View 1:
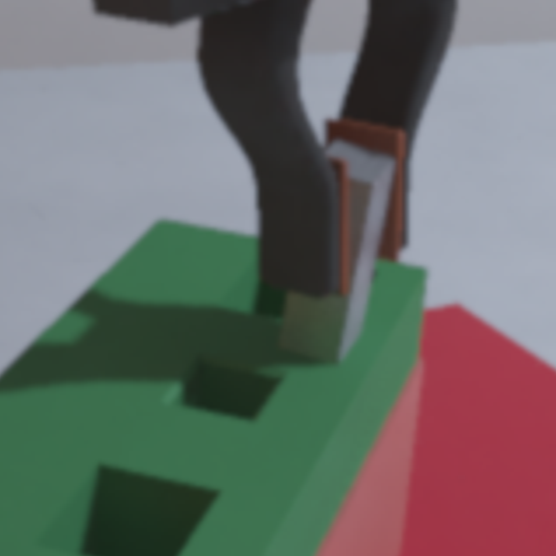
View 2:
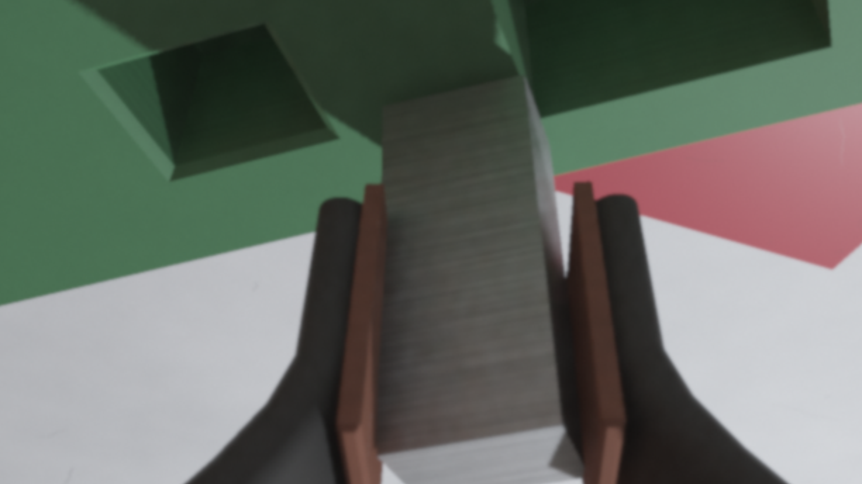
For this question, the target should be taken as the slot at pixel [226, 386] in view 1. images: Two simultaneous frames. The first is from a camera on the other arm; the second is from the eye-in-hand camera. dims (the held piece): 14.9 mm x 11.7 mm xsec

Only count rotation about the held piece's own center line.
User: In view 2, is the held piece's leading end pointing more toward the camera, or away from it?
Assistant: Away
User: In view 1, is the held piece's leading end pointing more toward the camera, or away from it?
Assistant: Away
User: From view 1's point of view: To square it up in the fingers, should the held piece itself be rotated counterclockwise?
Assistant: No
